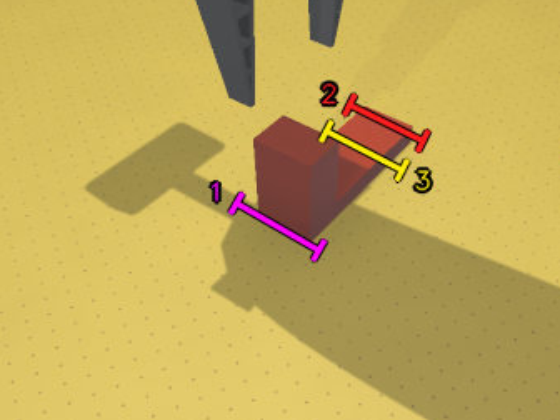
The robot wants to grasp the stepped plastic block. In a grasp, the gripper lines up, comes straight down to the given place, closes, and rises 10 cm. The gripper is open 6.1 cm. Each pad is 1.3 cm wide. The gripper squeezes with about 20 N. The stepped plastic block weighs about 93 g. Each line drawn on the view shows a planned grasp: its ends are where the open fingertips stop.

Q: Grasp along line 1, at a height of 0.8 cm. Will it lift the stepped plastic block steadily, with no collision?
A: Yes
